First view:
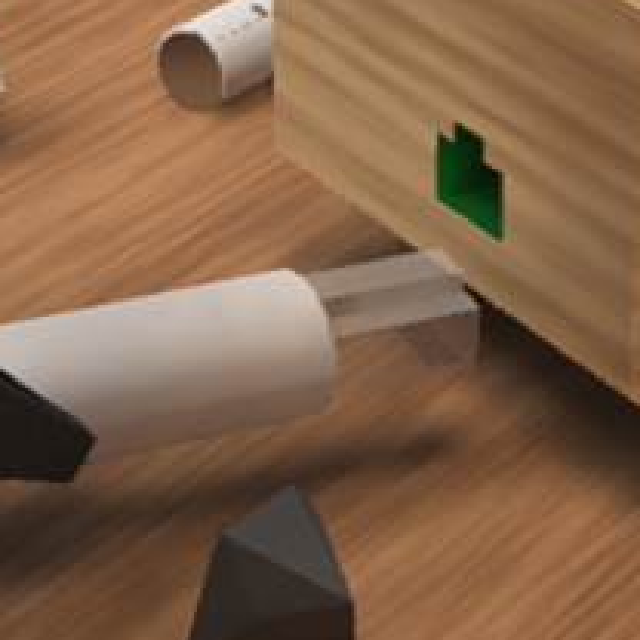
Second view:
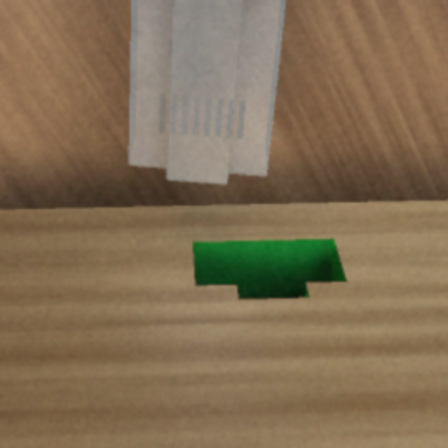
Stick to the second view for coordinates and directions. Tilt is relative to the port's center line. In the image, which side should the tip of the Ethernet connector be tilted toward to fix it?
Right
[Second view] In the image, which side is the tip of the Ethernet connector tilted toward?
Left
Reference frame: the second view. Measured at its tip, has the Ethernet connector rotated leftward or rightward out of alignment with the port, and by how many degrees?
Leftward, 4°
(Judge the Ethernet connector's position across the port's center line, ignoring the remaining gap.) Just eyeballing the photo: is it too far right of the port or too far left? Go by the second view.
It's too far left.
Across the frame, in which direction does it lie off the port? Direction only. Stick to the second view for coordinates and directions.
left
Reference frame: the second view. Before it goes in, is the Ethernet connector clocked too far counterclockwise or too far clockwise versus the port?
clockwise
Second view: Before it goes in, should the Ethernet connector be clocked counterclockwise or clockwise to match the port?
counterclockwise
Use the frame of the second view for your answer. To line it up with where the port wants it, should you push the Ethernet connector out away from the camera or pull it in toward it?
Pull in
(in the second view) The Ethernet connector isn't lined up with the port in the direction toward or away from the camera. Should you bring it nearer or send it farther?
Nearer
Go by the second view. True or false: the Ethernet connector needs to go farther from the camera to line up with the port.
False
